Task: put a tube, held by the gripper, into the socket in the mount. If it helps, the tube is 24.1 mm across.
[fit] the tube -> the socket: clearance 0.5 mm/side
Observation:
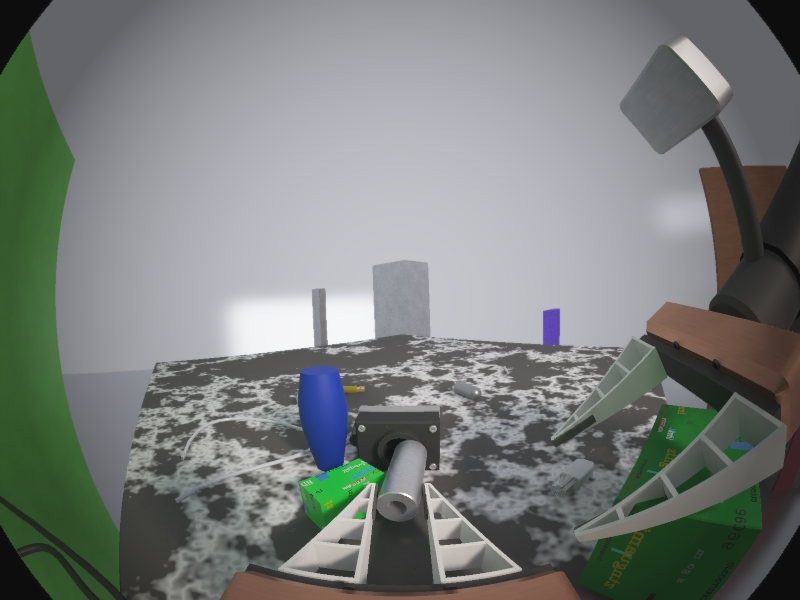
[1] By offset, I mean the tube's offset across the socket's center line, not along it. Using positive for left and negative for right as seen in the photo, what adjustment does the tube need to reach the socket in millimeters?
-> +8.0 mm
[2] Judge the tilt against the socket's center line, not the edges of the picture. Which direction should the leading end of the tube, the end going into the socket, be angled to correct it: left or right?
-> left
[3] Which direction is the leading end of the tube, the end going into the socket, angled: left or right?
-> right
